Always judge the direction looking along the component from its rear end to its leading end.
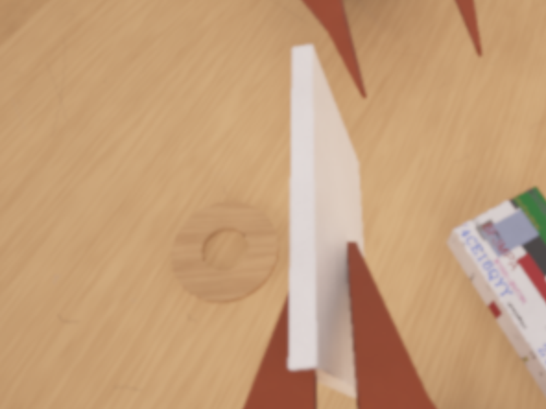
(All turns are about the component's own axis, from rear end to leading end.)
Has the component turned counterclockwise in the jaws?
yes
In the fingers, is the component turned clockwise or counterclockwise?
counterclockwise
